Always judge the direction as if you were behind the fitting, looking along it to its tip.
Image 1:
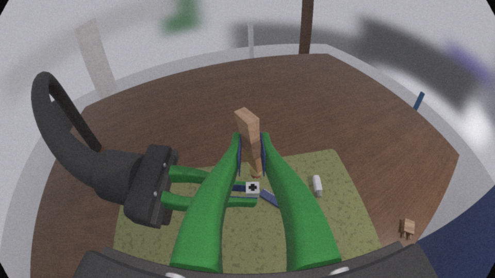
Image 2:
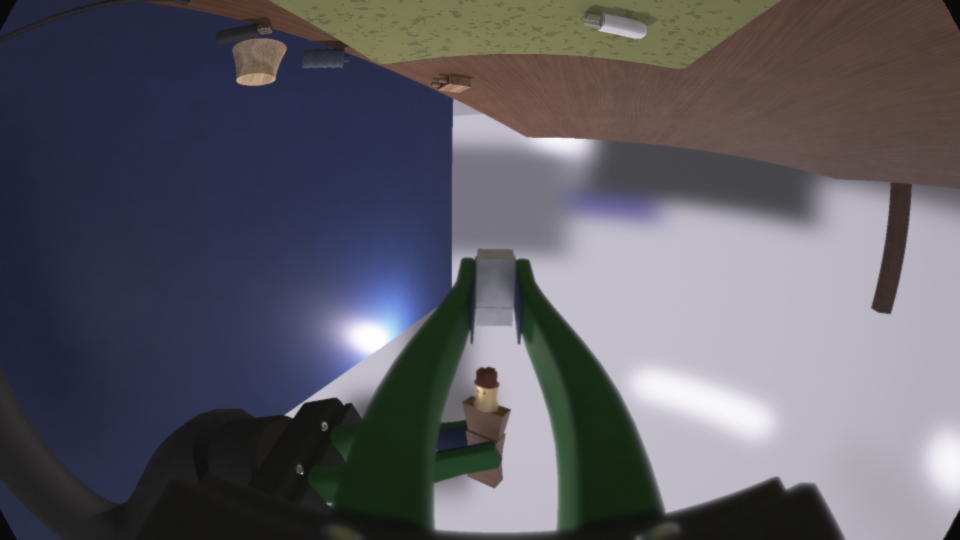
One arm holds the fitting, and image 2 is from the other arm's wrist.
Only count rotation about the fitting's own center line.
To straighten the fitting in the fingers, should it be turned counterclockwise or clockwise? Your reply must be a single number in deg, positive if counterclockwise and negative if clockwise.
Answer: -32
